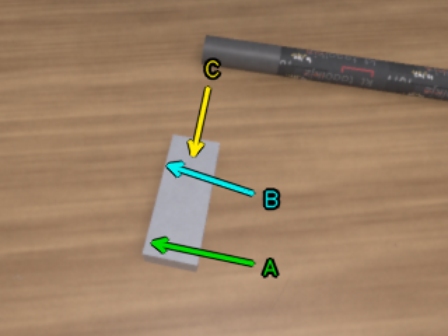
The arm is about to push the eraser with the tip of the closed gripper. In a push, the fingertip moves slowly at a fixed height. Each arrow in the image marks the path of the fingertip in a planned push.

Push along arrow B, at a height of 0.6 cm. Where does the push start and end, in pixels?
From [252, 193] to [169, 165]

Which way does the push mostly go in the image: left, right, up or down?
left

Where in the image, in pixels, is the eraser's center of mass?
[184, 199]

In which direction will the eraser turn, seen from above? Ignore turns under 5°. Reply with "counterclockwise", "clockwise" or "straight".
counterclockwise
